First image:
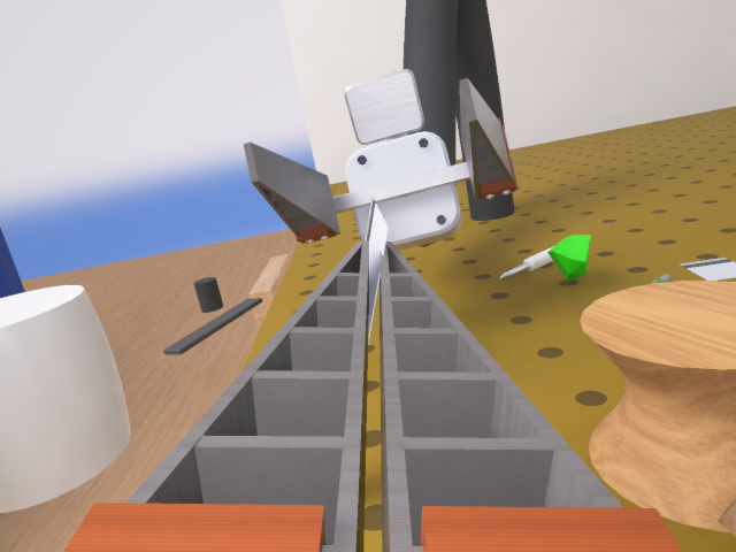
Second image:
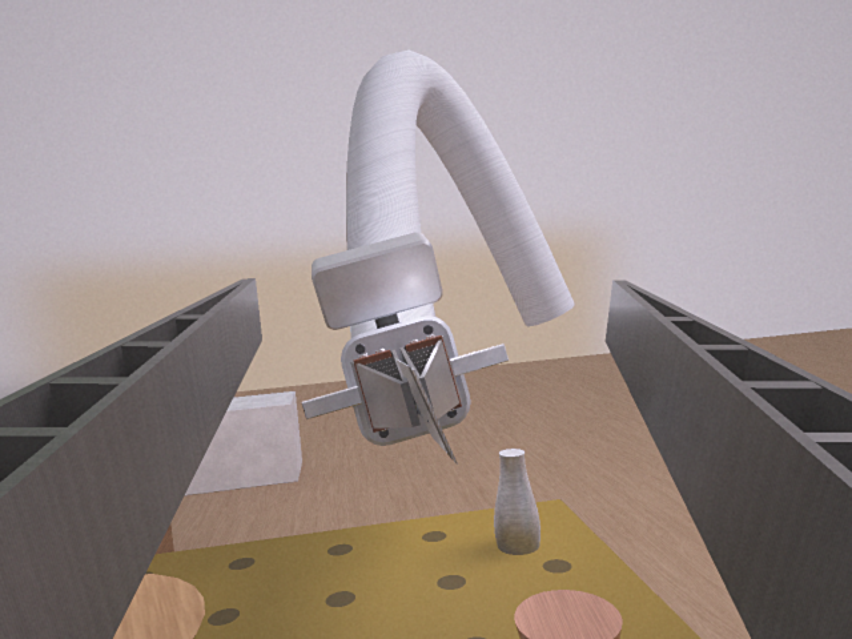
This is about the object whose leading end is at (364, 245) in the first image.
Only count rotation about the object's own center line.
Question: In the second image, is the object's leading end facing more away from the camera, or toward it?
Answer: Toward
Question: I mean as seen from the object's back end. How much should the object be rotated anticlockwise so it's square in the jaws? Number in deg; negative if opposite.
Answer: 9
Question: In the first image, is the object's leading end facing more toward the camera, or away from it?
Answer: Away
